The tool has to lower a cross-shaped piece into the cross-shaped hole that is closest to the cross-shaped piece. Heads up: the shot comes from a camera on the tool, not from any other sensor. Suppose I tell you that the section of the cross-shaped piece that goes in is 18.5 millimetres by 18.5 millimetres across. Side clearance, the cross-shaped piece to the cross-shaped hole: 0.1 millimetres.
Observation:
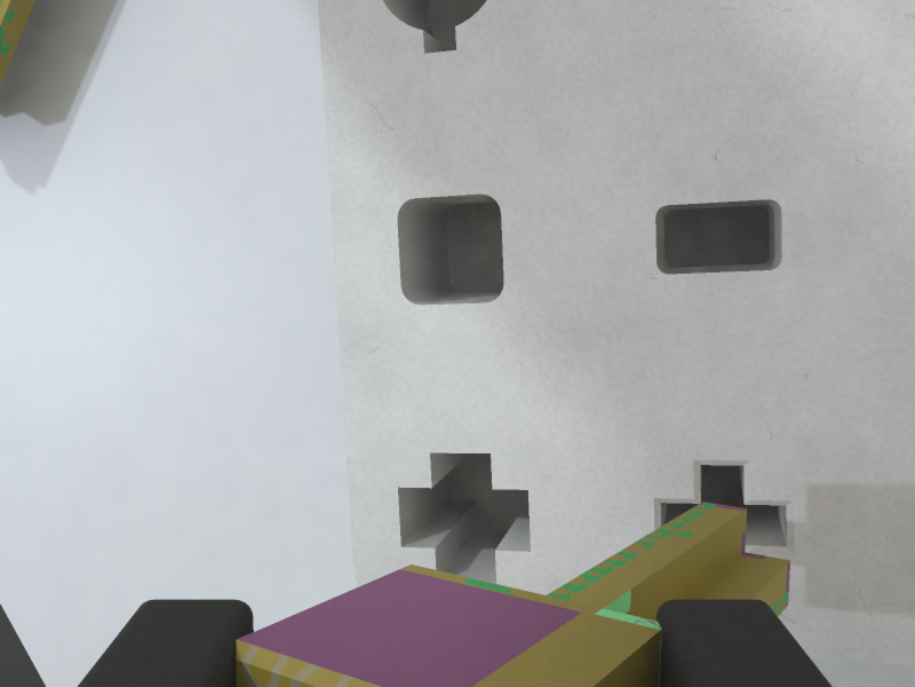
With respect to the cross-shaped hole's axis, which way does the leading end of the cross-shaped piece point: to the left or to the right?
right

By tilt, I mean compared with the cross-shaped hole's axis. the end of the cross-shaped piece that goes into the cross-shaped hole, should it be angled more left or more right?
left

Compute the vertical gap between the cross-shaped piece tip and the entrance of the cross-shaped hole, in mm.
13.9 mm

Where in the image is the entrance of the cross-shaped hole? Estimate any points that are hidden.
(723, 526)

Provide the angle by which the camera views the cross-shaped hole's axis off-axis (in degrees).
16.9 degrees

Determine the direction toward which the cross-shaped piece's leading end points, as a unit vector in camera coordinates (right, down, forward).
[0.55, -0.07, 0.83]

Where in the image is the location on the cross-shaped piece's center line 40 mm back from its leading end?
(602, 667)

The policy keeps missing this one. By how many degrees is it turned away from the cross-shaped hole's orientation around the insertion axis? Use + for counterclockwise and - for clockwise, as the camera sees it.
-3.1°

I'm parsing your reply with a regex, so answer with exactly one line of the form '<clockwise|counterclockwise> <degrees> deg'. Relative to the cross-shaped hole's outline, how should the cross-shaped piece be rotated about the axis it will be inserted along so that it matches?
counterclockwise 3.1 deg

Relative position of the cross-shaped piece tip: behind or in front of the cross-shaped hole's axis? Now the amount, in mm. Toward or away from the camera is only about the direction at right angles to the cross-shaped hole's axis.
behind, 2.0 mm

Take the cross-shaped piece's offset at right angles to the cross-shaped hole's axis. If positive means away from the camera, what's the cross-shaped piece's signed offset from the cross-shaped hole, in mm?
+2.0 mm

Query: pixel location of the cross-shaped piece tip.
(721, 569)

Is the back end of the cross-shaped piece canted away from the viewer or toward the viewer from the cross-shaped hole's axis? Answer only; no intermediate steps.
toward

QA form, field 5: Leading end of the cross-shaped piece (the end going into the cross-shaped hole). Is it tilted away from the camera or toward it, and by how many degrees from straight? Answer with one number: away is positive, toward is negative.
3.8°
